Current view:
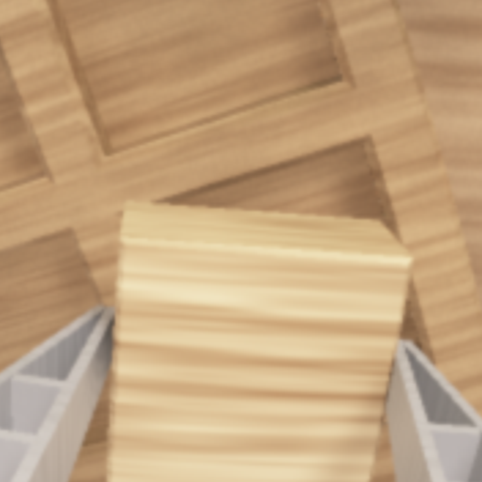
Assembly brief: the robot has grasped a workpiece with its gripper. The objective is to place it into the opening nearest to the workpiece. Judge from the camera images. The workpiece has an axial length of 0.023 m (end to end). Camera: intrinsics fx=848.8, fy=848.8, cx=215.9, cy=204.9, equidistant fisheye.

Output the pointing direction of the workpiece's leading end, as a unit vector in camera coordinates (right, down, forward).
[-0.06, -0.25, 0.97]
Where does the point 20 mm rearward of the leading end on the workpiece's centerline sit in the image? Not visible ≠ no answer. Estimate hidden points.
[252, 377]
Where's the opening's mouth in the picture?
[280, 295]
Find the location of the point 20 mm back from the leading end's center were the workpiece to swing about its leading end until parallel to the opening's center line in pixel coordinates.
[234, 384]
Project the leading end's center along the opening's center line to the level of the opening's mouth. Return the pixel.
[245, 290]
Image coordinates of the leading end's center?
[241, 328]
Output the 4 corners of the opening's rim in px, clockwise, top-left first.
[125, 220], [363, 147], [425, 364], [206, 422]
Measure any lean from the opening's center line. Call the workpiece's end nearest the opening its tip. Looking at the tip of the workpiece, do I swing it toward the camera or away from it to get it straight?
Toward
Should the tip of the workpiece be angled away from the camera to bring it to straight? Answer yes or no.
no
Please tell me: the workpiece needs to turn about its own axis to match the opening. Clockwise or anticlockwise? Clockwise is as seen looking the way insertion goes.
anticlockwise
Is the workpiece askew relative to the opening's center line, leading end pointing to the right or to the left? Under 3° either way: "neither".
left
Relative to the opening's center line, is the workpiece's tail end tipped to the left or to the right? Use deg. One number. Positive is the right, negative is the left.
+8
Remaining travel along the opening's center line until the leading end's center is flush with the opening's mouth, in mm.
17.1 mm
